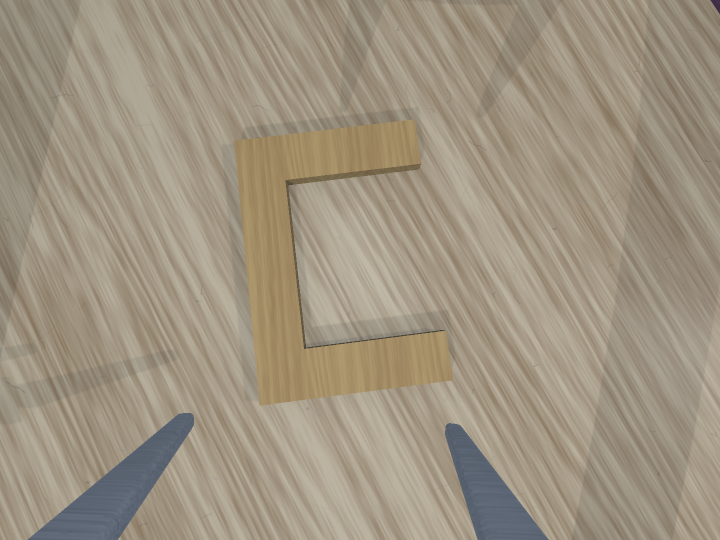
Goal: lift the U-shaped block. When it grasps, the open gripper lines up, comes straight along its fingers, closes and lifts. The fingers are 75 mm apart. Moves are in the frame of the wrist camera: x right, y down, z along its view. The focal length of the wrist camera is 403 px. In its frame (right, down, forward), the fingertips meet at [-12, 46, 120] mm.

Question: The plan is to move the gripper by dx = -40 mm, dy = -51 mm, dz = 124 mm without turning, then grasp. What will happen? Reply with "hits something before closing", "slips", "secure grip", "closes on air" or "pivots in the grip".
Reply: secure grip
